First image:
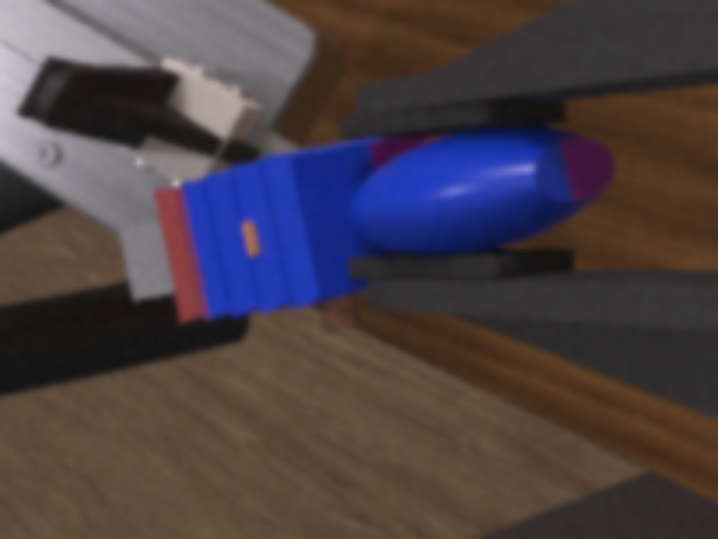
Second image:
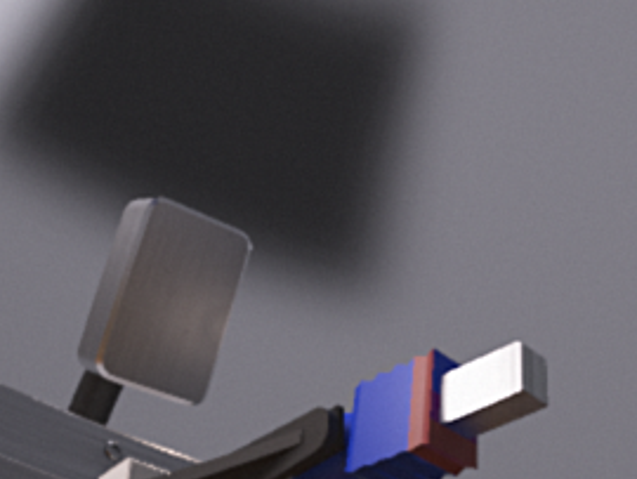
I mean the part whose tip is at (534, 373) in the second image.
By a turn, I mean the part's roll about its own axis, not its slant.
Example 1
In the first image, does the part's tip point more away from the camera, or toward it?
away
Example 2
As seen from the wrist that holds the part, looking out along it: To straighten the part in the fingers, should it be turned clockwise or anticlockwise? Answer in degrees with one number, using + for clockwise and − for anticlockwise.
6.5
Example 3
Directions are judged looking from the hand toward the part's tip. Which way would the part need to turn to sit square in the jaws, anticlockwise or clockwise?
clockwise
